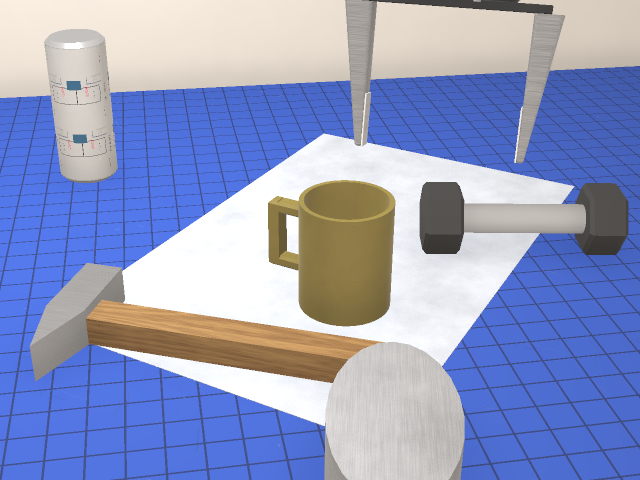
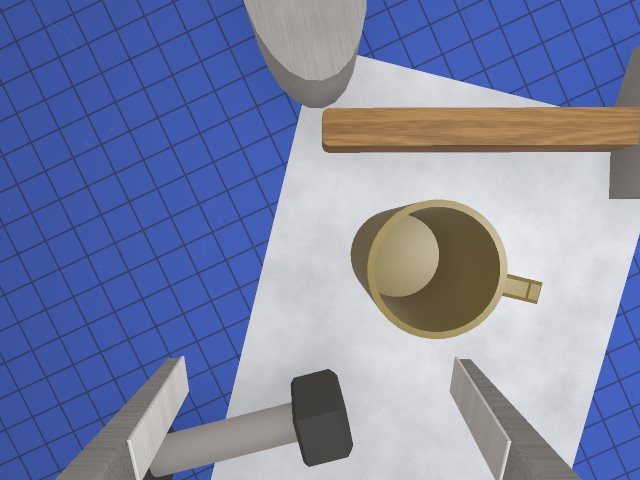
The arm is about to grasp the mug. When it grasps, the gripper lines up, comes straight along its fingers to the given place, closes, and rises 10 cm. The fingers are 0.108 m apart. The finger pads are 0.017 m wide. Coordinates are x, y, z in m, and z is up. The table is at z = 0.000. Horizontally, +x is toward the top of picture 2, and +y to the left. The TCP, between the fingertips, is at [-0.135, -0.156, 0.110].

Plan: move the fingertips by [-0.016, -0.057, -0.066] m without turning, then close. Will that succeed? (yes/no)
no

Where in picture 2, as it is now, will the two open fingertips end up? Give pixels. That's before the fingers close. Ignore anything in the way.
[324, 349] and [498, 349]
